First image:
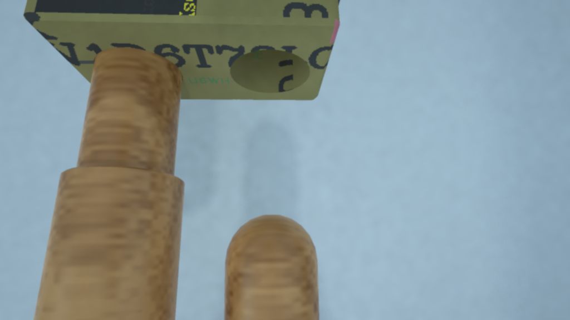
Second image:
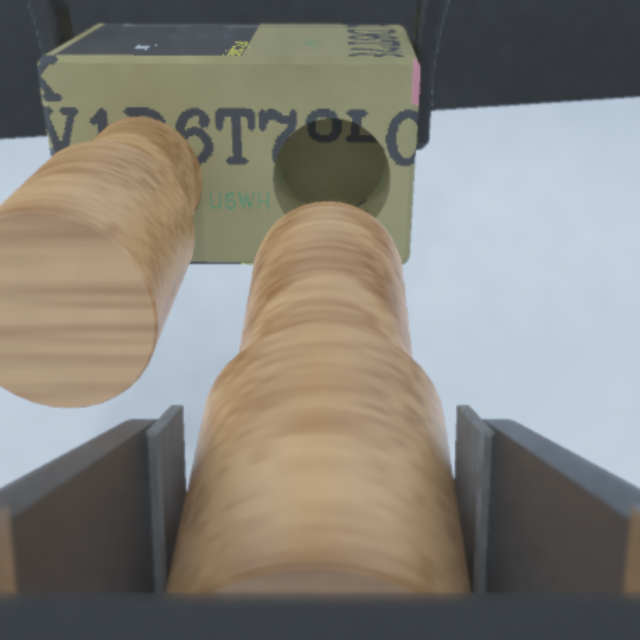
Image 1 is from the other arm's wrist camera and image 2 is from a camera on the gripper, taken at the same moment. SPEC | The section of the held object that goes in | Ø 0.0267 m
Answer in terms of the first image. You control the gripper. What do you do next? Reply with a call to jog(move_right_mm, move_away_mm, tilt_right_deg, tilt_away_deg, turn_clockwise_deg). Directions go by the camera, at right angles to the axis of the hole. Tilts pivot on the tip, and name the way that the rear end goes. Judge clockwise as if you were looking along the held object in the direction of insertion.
jog(0.0, -0.1, 0, -6, 0)
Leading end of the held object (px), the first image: (271, 214)
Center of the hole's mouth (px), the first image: (270, 73)
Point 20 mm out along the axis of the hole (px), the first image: (270, 128)
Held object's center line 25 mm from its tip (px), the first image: (271, 303)
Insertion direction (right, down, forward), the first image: [-0.02, -0.96, 0.29]
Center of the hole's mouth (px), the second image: (331, 180)
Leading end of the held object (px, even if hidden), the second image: (328, 249)
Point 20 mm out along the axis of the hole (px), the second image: (330, 205)
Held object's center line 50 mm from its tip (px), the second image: (324, 393)
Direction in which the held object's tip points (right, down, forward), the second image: [0.02, -0.63, 0.78]
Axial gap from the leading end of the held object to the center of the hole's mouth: 47.9 mm
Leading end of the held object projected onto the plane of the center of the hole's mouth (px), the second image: (331, 180)
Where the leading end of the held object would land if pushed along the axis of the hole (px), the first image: (270, 74)
